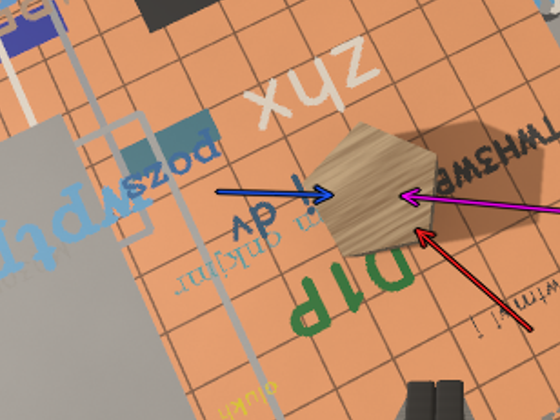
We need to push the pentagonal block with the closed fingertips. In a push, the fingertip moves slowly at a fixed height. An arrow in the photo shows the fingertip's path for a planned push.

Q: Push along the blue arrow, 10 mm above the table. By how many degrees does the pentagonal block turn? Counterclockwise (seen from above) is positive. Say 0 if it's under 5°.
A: 0
